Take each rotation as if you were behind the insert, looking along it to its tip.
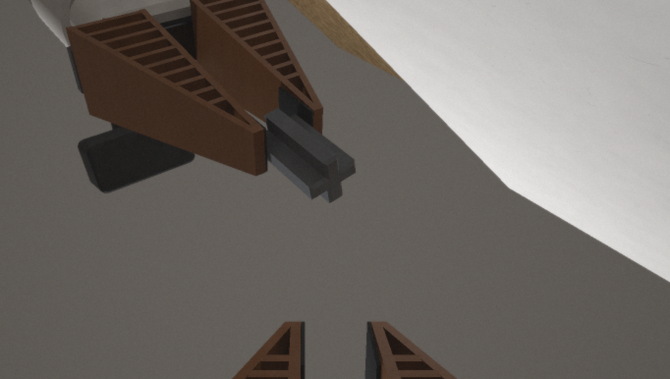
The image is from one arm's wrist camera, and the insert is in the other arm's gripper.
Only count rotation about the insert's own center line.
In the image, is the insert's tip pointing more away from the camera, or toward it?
Toward

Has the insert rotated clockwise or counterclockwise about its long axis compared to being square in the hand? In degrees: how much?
Clockwise, 11°

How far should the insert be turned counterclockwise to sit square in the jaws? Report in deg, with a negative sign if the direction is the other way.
+11
